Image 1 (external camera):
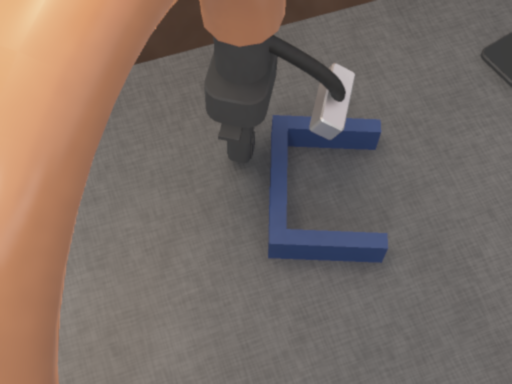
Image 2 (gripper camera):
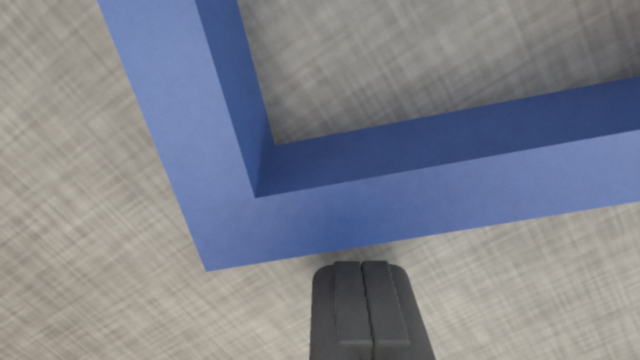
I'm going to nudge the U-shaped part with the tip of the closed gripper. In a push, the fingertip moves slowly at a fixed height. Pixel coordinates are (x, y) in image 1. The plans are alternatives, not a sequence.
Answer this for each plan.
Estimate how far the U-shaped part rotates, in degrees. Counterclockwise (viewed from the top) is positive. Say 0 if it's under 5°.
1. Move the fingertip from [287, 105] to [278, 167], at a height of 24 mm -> 16
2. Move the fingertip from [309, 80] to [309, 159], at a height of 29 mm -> 0
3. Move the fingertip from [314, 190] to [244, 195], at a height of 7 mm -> 0
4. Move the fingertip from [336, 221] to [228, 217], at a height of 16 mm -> -27
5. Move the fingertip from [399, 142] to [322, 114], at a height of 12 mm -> 30
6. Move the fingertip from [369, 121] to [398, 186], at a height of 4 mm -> -33
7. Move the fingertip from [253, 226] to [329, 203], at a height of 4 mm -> 26
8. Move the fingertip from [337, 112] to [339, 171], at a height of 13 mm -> -17
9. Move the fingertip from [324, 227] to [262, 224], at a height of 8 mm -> -16
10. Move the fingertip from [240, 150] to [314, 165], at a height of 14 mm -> -24
